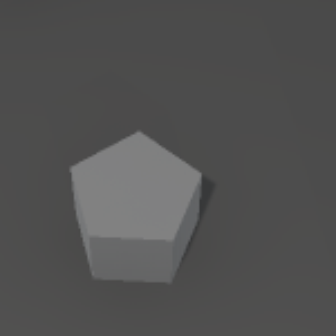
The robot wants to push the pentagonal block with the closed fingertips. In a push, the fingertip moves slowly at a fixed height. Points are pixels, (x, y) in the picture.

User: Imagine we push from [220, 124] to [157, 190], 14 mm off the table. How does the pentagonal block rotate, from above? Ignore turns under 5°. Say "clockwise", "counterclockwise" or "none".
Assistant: none
